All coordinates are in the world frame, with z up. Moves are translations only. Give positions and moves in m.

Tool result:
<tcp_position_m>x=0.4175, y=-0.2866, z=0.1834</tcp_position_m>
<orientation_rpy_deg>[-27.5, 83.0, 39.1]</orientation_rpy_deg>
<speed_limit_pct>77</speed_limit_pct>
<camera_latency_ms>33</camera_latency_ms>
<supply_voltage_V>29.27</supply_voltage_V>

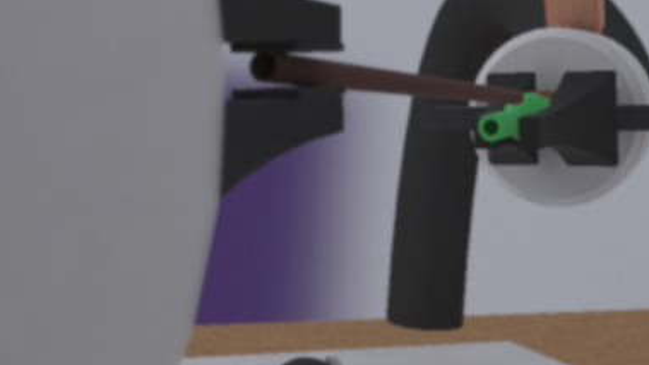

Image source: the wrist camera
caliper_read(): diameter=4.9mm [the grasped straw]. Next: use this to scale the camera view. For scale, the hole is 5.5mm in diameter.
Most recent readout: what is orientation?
[-27.5, 83.0, 39.1]
